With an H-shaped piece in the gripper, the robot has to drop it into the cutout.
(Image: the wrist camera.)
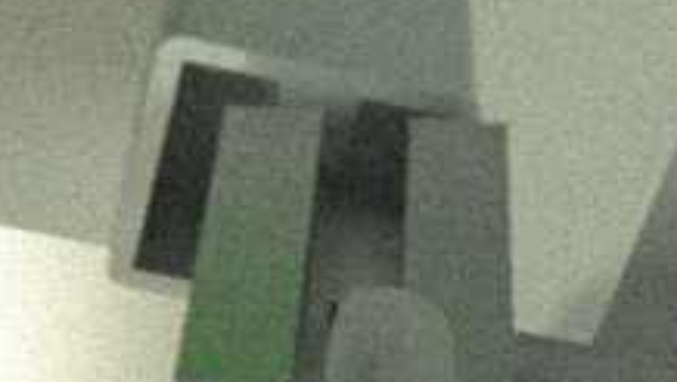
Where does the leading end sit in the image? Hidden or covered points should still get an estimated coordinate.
[360, 223]

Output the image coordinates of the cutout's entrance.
[288, 195]

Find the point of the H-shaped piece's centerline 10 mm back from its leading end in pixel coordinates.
[355, 285]

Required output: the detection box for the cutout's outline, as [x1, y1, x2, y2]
[132, 66, 453, 314]

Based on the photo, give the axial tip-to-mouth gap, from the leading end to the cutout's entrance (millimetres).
4 mm

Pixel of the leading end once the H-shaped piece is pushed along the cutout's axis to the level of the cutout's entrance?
[360, 199]

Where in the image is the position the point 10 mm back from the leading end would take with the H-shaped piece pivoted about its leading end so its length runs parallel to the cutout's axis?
[359, 290]

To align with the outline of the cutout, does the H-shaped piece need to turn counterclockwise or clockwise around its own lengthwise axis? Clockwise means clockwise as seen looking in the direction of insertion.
Clockwise

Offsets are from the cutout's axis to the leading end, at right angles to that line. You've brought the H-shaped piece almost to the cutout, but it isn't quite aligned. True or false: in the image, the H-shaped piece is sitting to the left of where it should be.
False

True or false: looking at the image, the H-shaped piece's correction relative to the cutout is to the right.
False

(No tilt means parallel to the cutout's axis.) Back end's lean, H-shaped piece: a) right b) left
b

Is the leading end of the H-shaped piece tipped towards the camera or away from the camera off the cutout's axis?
Away

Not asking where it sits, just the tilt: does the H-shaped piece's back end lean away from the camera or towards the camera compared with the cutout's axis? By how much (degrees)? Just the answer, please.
Towards, 3 degrees
